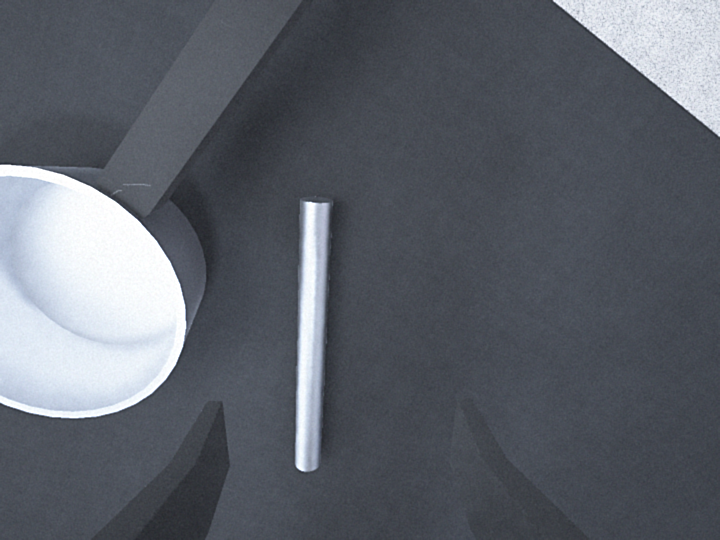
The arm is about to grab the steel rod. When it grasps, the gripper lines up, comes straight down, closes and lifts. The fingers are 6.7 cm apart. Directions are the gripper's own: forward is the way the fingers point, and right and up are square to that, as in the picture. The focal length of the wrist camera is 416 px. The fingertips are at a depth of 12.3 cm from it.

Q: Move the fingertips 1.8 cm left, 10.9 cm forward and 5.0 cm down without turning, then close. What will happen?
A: It's held firmly, and lifts cleanly.
